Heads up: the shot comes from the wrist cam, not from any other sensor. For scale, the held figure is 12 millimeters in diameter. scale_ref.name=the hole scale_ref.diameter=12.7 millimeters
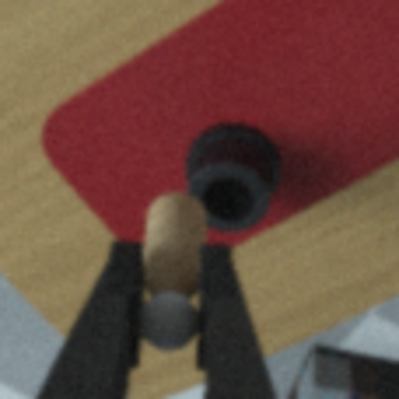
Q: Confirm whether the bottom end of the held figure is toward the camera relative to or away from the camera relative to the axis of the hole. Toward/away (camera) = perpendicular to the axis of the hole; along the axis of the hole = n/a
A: Toward

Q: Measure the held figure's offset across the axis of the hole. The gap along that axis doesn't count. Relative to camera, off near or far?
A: Near

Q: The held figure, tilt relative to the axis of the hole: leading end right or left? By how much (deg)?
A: Left, 5°

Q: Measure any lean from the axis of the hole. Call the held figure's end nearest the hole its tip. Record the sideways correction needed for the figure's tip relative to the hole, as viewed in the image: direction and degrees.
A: Right, 5°

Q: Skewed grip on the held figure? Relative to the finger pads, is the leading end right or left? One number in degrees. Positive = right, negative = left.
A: 0
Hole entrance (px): (228,199)
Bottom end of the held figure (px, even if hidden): (177,215)
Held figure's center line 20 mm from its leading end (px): (172,274)
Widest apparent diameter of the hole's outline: 54 px
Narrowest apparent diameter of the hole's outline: 44 px
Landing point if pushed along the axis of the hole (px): (189,166)
